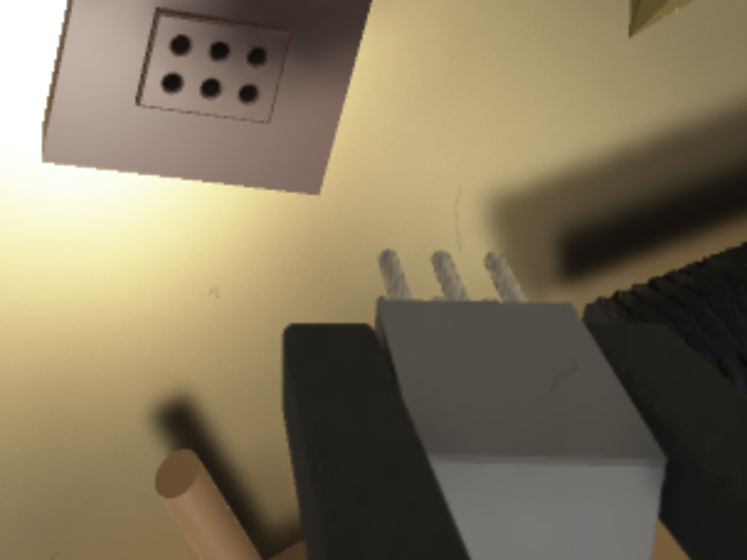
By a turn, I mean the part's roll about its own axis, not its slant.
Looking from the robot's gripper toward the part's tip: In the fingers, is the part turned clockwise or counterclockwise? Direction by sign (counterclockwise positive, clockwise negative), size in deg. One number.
0
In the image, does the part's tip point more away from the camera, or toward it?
Away
